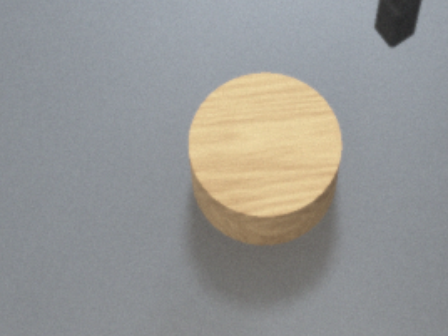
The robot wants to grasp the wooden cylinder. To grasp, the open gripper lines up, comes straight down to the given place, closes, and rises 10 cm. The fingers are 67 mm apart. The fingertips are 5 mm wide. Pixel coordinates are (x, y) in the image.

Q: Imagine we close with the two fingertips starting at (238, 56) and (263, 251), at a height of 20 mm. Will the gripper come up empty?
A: No
